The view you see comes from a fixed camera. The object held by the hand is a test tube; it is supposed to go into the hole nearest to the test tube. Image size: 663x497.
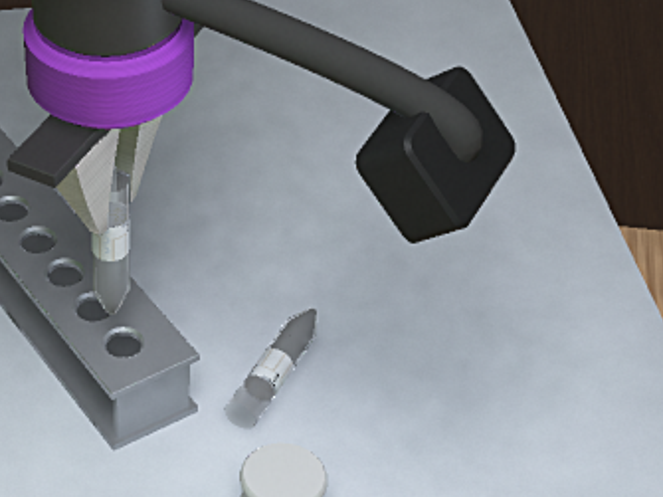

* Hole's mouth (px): [123, 342]
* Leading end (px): [111, 312]
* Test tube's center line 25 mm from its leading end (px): [110, 268]
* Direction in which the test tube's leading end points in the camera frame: [0.04, 0.70, 0.71]
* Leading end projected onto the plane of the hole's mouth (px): [112, 337]

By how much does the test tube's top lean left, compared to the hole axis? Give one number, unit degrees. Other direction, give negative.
-1

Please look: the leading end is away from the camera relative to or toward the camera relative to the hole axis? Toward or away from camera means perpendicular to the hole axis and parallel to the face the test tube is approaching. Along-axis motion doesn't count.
Away

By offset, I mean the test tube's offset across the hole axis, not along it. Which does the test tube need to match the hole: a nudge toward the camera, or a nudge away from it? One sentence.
It needs a nudge toward the camera.

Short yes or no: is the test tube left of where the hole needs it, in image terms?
Yes
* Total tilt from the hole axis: 1°
